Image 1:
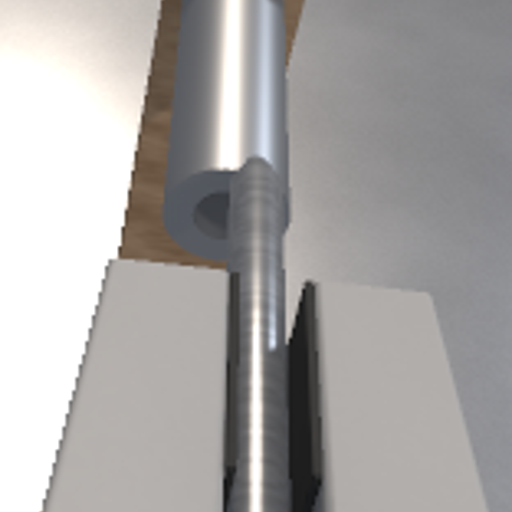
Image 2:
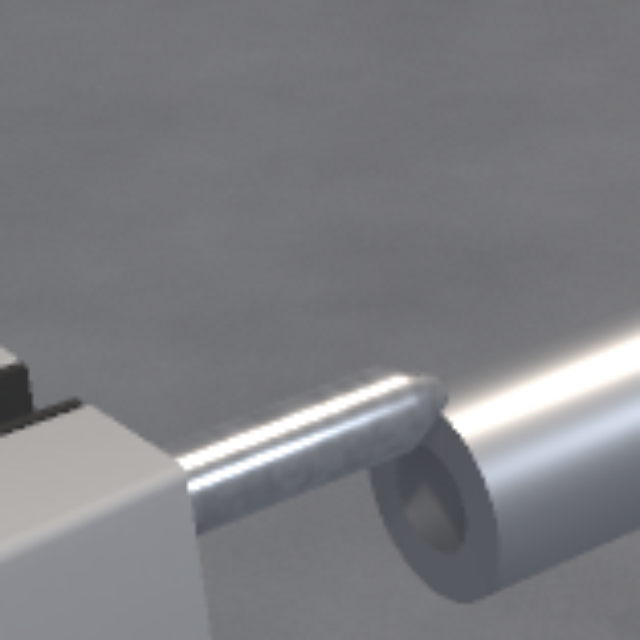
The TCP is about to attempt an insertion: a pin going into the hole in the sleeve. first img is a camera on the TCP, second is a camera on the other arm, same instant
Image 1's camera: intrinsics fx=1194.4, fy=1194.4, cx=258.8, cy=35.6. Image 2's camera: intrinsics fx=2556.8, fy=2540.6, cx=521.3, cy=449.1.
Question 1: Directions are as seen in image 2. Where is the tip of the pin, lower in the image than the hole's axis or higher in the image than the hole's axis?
Higher
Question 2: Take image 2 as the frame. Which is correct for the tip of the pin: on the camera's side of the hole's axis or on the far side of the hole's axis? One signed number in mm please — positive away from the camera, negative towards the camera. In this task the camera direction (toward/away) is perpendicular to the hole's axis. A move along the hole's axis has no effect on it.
-5.6
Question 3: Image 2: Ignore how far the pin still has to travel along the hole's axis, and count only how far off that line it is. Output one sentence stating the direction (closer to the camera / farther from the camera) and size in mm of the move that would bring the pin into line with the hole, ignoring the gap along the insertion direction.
Move it 5.6 mm farther from the camera.
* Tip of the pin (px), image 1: (256, 163)
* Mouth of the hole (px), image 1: (226, 216)
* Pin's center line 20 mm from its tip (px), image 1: (255, 322)
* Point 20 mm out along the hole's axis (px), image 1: (221, 376)
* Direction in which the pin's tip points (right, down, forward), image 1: [0.00, -0.58, 0.81]
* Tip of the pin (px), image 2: (437, 391)
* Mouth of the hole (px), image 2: (430, 498)
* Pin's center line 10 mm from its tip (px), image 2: (286, 449)
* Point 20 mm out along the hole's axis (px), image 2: (127, 624)
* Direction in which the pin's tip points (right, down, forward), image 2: [0.79, -0.33, 0.52]
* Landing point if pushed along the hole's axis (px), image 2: (439, 390)
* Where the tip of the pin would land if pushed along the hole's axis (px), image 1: (256, 162)
